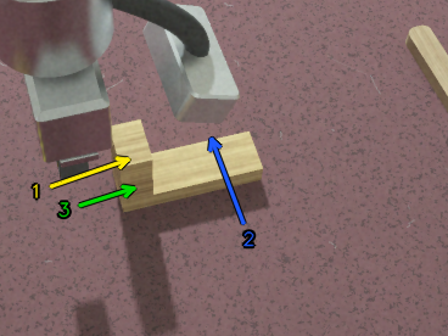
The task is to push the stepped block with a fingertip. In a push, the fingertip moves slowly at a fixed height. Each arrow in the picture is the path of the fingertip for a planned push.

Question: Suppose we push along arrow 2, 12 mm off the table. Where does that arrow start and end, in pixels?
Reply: From (243, 222) to (211, 139)

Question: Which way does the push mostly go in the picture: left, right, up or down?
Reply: up

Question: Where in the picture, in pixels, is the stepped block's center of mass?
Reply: (166, 167)

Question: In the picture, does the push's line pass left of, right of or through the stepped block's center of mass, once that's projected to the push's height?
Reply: Right of it

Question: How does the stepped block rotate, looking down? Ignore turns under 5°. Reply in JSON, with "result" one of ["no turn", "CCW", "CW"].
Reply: {"result": "CCW"}
